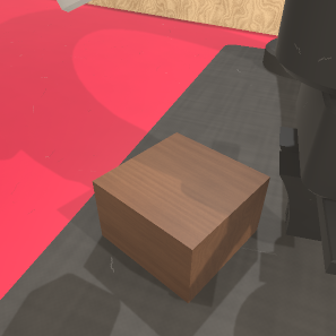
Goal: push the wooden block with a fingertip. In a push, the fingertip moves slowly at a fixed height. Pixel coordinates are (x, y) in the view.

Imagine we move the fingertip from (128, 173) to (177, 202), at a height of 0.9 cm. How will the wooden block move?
It slides, and turns clockwise by about 10° (seen from above).
